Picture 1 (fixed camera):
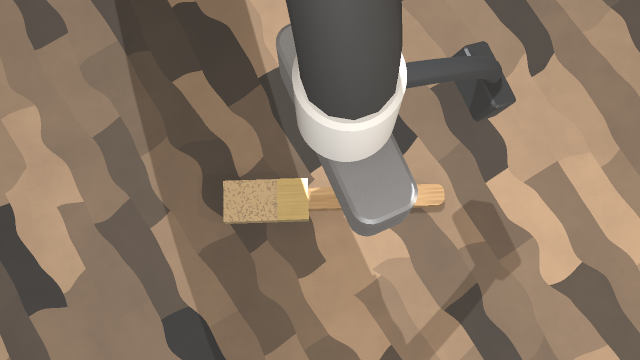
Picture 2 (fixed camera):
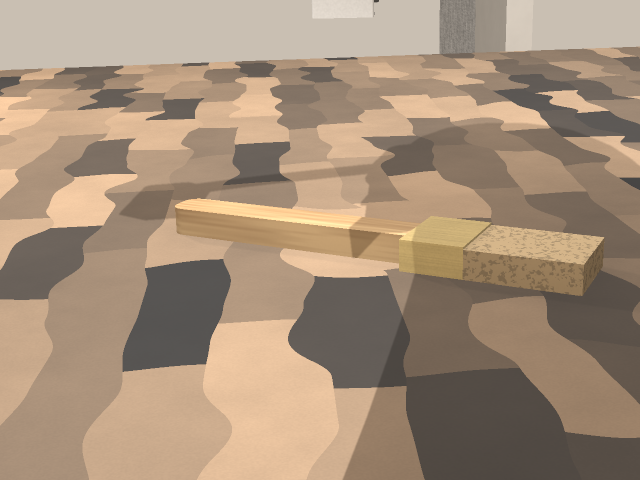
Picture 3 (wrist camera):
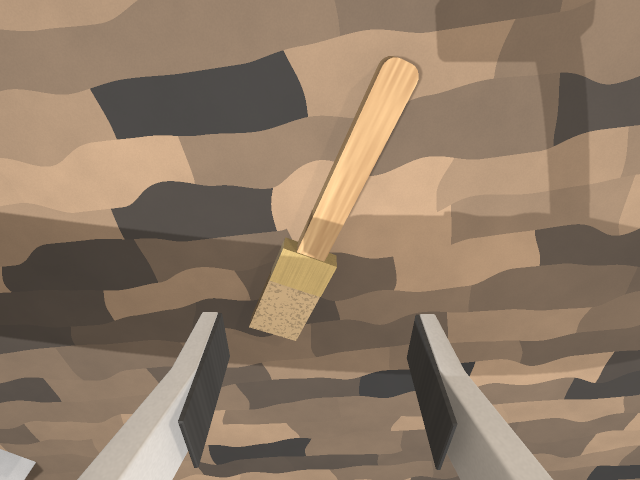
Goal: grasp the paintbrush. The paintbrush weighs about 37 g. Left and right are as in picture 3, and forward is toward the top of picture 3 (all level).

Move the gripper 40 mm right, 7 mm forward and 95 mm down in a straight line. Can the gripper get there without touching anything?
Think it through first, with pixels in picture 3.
Path of the gripper's tip: (318, 335) to (389, 203)
Height above the table: 99 mm to 4 mm
After 95 mm, a finger hits the paintbrush at (328, 191).
Answer: No
